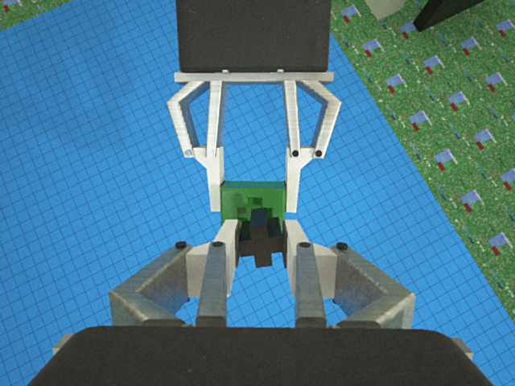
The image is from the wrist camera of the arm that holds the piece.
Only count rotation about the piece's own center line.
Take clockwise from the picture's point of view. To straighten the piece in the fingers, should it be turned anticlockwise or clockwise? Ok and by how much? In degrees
8.1° clockwise
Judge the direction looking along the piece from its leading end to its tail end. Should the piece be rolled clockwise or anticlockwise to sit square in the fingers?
Anticlockwise
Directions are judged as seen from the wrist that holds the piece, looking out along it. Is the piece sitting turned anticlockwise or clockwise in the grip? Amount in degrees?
8.1° anticlockwise
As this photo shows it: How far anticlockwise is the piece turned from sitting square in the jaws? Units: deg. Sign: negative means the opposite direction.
8.1
